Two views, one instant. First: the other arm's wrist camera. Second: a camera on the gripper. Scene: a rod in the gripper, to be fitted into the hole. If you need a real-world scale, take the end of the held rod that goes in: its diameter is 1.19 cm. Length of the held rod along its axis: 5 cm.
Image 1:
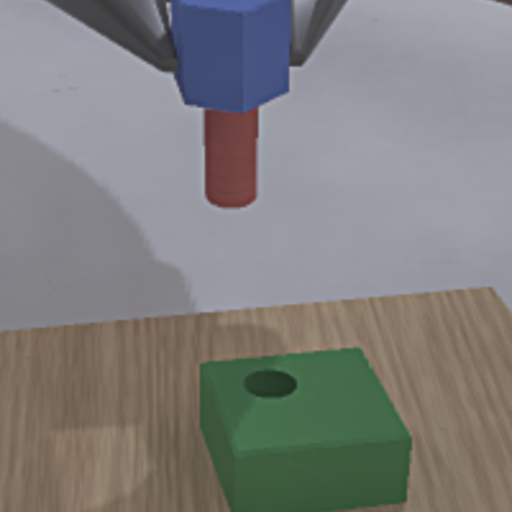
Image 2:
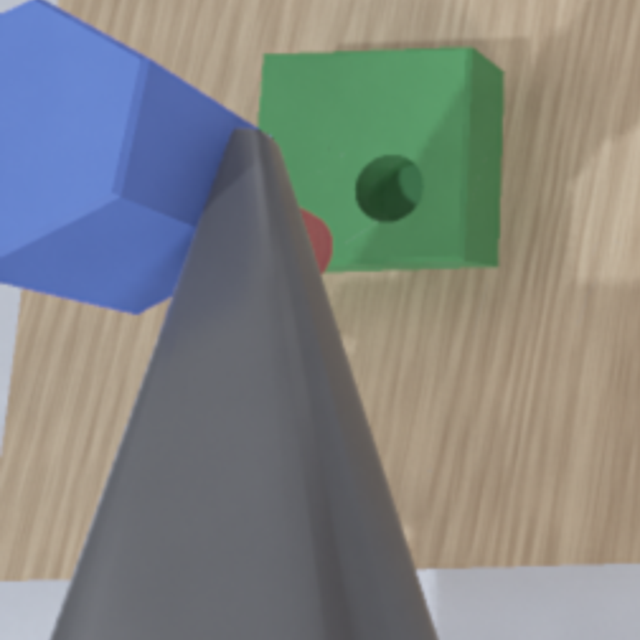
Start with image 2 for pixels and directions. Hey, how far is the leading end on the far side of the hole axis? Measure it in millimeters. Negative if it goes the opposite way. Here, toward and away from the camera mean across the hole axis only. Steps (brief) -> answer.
Image 2: leading end at (289, 252), hole at (389, 188)
Image 1: leading end at (231, 194), hole at (270, 384)
Let g be the gap along the axis, d the offset away from image 2's camera, and s the offset downward in image 2
s ≈ 13.3 mm
In image 2 it looks 8.9 mm out along the axis: 0.45 g + 0.89 d - 0.07 s = 8.9
In image 1 it looks 42.7 mm out along the axis: 0.85 g + 0.52 s = 42.7
Solving: g = 42.1 mm, d = -10.2 mm
Final answer: -10.2

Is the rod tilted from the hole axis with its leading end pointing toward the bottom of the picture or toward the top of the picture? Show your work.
Leading end at (289, 252)
30 mm back along its center line: (147, 191)
If it were straight, that would be at (127, 229)
The difference has a component of 42.2 px toward the top of the picture
At about 9.61 px/mm, that's 42.2 / 9.61 = 4.4 mm
Its back end leans asin(4.4 / 30) = 8° that way, so its leading end points toward the bottom of the picture
Final answer: down

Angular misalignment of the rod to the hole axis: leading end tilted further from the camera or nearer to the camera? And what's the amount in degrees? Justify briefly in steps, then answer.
If it were straight, the rod would be seen about 31° from end-on
It's seen about 30° from end-on
Its back end leans 31 - 30 = 1° nearer to the camera, so its leading end points further from the camera
Final answer: 1° further

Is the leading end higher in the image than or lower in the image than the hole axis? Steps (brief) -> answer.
Leading end at (289, 252), hole at (389, 188)
Gap along the axis ≈ 41.9 mm
Pushed straight in, it lands at (420, 271)
Its miss has a component of 73.5 px toward the bottom of the picture
Scale that way ≈ 5.51 px/mm
Offset = 73.5 / 5.51 = 13.3 mm
Final answer: lower

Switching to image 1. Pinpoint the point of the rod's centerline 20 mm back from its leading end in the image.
(230, 115)

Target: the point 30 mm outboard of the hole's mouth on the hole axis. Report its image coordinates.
(274, 269)

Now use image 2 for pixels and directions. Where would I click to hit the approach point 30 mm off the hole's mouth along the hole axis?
(297, 159)

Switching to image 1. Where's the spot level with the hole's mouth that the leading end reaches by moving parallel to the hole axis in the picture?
(228, 354)

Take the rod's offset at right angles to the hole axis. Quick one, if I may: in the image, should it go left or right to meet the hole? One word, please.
right

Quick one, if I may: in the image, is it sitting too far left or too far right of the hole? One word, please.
left

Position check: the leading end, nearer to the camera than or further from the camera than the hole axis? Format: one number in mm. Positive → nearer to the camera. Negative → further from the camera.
-13.6

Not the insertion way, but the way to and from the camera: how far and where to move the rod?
13.6 mm closer to the camera
